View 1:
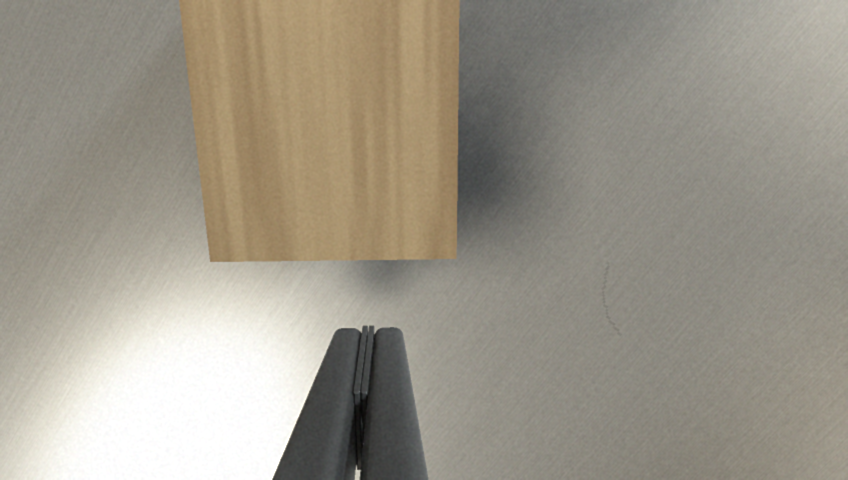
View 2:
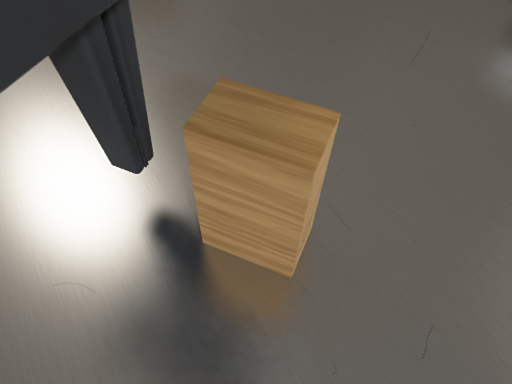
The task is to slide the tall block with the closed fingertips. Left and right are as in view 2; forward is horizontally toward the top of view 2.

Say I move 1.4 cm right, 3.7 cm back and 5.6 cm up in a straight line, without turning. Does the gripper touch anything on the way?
No
